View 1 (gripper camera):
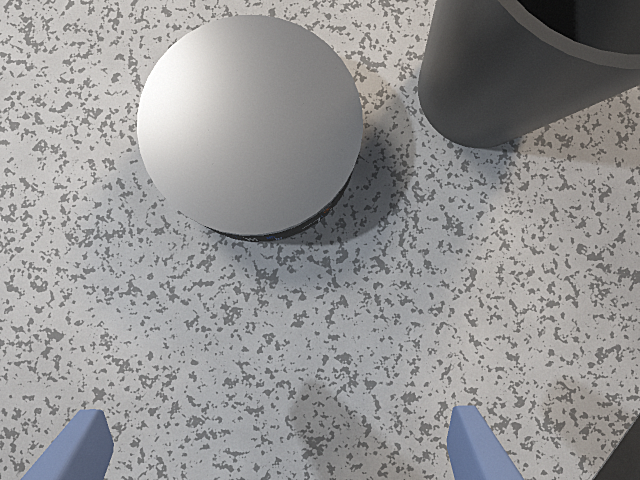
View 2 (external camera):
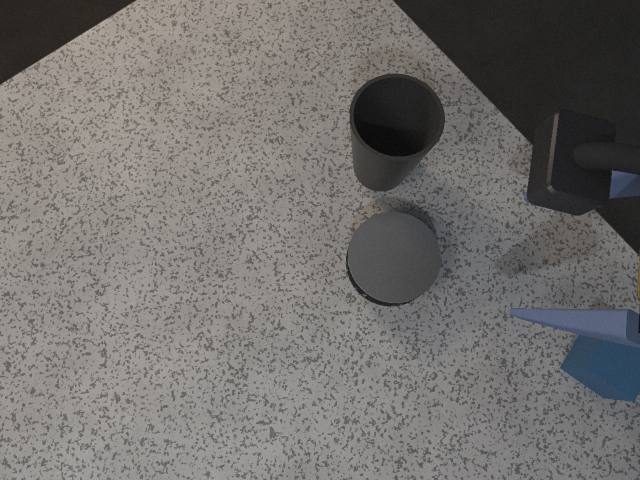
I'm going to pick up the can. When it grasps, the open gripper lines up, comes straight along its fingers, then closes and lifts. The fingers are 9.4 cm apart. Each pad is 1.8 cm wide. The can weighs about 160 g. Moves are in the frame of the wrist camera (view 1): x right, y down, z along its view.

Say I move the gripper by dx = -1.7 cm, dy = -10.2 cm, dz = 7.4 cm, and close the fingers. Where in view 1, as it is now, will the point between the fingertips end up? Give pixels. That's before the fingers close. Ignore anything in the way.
[254, 122]

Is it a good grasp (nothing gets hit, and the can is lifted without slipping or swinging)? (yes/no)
yes

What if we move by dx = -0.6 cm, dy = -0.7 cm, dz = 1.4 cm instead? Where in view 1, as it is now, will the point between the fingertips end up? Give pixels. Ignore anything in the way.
[262, 385]

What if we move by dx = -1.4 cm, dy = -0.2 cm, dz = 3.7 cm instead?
[248, 379]

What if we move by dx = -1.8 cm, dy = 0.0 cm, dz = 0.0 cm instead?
[215, 426]

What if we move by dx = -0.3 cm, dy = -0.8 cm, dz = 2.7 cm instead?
[277, 370]
